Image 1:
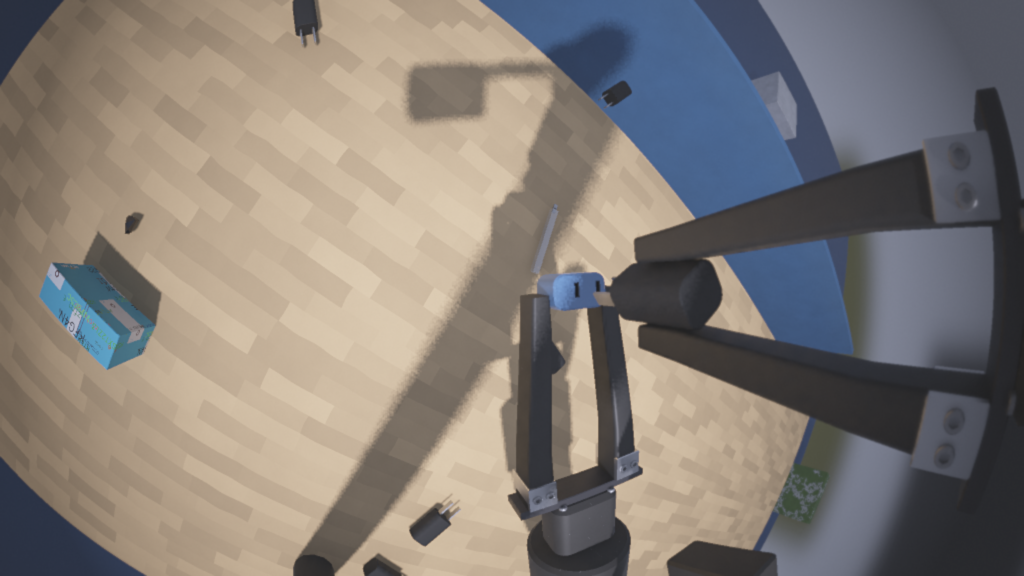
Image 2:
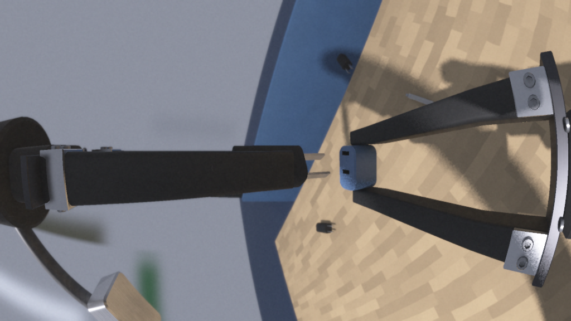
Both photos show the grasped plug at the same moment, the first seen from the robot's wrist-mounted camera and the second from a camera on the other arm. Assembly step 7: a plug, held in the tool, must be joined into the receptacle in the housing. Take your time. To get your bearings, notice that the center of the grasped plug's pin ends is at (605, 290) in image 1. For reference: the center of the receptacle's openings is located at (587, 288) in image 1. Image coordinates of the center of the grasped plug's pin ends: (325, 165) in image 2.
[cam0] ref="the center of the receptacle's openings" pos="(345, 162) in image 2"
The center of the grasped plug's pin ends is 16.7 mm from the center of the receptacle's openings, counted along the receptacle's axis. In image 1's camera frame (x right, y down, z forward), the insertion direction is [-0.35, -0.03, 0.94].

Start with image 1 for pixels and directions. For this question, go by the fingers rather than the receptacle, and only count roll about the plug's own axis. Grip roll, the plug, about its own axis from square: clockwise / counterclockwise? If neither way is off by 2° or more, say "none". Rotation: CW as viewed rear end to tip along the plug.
Counterclockwise
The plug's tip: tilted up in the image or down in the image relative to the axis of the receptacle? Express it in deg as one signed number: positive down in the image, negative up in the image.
1
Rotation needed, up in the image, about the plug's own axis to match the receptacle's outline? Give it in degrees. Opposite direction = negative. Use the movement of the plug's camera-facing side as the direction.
30
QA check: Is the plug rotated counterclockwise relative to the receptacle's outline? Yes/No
Yes
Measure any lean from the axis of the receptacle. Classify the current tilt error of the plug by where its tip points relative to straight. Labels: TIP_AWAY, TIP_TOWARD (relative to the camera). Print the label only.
TIP_TOWARD
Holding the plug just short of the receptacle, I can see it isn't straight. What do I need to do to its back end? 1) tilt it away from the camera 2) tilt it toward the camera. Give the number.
2
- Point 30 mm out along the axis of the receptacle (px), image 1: (623, 290)
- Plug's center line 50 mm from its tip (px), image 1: (687, 293)
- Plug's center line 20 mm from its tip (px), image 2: (297, 166)
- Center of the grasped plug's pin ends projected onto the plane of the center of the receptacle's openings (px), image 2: (345, 163)
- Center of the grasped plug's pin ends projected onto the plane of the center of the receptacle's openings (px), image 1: (586, 289)
